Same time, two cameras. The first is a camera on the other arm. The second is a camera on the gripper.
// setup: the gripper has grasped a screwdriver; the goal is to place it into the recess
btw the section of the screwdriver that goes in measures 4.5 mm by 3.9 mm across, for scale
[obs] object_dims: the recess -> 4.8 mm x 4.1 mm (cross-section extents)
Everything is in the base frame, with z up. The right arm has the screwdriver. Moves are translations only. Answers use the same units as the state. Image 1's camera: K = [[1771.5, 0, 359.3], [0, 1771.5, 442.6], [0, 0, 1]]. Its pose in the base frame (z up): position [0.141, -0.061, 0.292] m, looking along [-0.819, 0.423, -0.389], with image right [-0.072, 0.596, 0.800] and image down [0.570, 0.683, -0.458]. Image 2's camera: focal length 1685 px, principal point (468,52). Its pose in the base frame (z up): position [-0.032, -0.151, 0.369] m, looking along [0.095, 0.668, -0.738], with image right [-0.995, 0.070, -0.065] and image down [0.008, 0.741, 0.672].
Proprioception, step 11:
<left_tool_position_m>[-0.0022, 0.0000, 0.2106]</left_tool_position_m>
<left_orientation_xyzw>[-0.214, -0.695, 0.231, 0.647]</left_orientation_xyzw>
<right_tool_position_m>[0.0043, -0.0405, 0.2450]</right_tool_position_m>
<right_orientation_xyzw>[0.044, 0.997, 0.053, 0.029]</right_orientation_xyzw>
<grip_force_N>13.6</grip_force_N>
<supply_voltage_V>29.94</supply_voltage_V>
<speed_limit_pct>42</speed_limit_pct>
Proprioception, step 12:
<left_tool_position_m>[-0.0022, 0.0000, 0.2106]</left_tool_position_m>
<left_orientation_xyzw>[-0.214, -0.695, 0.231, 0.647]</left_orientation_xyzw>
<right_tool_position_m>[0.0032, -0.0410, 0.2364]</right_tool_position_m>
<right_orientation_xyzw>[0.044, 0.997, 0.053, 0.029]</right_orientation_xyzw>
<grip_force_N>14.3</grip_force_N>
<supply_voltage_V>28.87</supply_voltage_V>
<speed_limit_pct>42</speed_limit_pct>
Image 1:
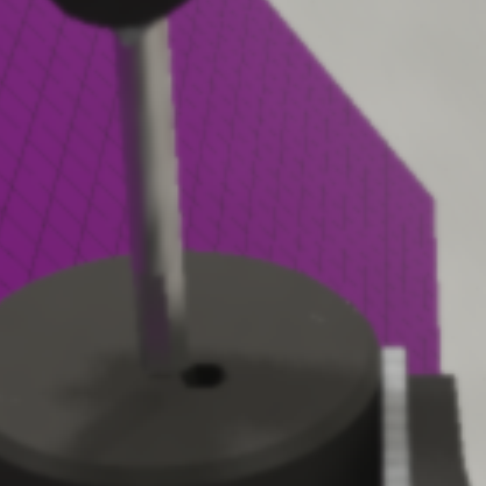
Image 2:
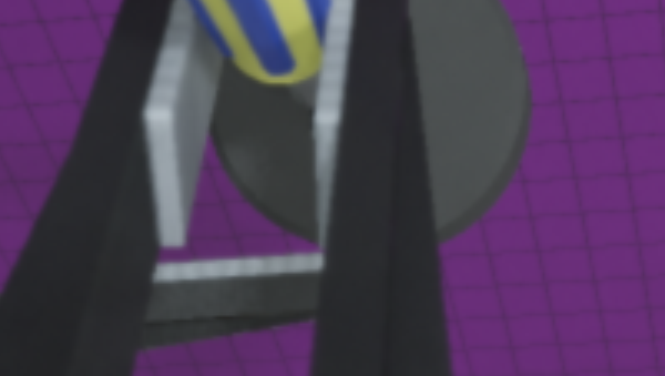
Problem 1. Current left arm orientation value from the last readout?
[-0.214, -0.695, 0.231, 0.647]

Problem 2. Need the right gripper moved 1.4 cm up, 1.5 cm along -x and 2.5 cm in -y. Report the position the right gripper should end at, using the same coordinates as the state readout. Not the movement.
[-0.0118, -0.0660, 0.2504]
